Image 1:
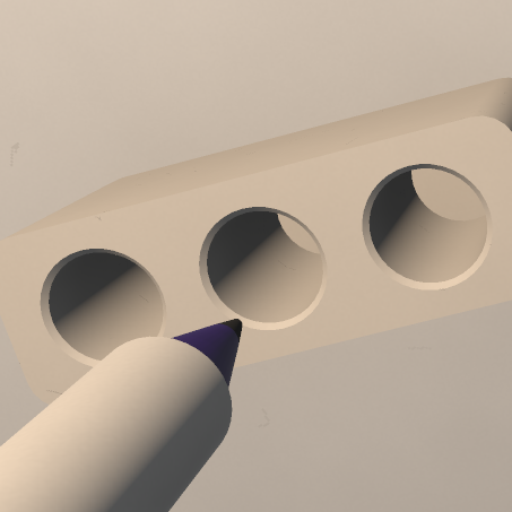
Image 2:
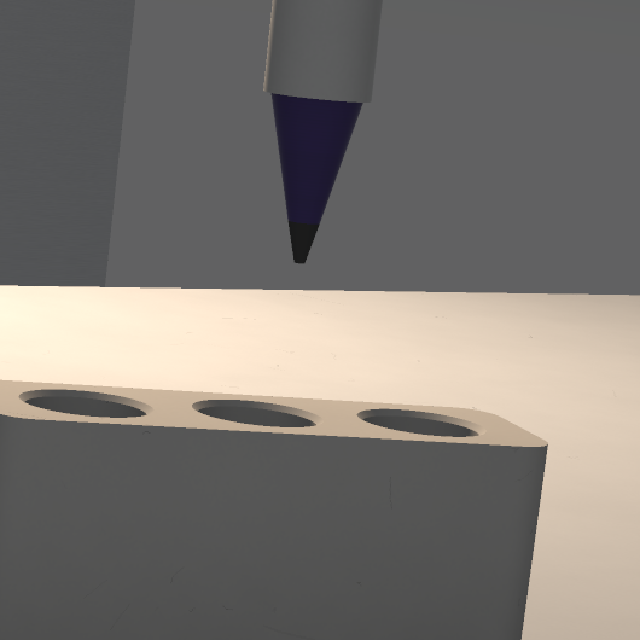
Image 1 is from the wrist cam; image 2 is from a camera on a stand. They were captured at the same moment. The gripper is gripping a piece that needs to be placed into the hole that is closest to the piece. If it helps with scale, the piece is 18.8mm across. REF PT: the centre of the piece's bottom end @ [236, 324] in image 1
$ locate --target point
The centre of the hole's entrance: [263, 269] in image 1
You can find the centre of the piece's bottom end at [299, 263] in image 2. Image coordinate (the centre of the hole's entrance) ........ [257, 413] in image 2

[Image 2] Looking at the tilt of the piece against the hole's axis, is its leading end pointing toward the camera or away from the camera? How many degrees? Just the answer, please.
0°
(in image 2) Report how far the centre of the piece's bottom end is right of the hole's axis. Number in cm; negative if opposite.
0.42
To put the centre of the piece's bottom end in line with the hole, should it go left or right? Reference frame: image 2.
left
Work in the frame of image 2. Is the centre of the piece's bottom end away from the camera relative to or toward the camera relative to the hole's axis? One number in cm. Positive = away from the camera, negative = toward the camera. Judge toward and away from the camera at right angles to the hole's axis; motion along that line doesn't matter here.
-0.01
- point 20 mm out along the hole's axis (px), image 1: [226, 306]
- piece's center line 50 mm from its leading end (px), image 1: [88, 480]
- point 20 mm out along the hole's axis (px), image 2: [270, 301]
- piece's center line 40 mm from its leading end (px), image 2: [324, 33]
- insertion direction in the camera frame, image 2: [-0.11, 0.98, 0.16]
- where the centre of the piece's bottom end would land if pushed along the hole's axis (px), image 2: [281, 416]
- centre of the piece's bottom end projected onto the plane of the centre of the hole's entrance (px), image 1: [286, 271]
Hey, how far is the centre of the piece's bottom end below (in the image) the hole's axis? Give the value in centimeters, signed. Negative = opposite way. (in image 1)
0.04
